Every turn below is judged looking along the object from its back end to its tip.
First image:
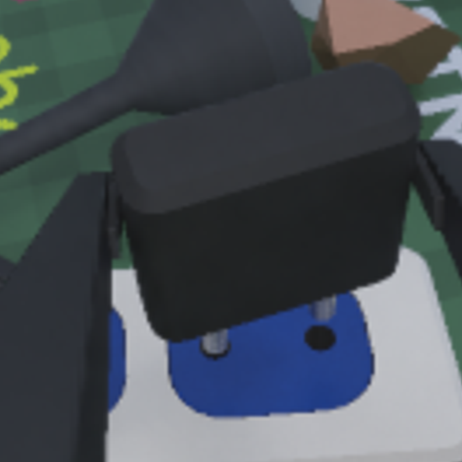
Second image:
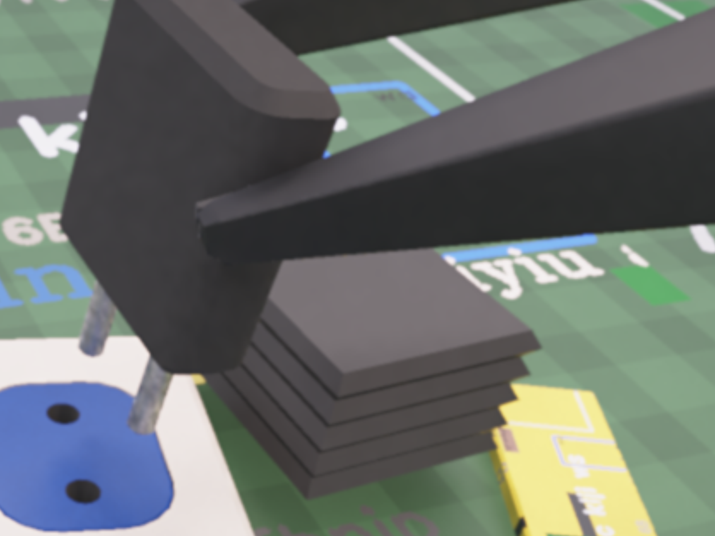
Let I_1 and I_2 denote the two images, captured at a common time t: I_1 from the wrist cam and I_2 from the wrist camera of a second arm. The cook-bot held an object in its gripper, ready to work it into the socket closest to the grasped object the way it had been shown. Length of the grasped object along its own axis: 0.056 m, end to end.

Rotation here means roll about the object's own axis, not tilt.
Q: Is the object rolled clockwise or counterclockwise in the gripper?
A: Counterclockwise
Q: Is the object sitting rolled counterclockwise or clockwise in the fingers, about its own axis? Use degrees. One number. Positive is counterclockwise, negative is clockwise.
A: 13
